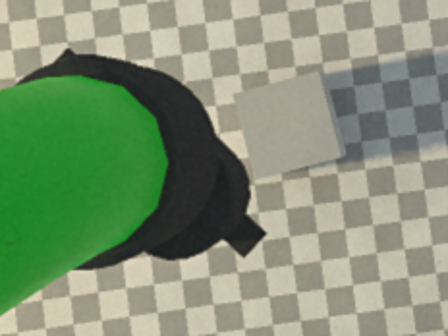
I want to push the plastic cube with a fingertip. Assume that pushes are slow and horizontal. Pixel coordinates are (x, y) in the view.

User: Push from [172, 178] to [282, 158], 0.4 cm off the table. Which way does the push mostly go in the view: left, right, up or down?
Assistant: right

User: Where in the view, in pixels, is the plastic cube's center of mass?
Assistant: [291, 125]

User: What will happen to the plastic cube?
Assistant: It slides, and turns counterclockwise by about 30° (seen from above).
